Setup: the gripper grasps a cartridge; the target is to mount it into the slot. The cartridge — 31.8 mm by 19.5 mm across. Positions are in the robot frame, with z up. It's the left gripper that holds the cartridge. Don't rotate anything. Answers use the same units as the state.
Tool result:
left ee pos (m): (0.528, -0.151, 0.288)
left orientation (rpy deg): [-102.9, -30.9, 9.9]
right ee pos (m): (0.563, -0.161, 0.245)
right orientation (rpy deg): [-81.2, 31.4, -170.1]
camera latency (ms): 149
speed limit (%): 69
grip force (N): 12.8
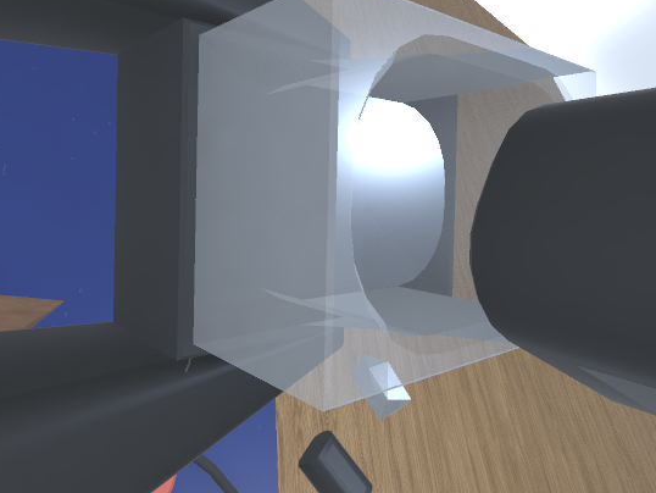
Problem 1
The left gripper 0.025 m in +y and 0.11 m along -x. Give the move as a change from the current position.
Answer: (-0.110, 0.025, 0.000)
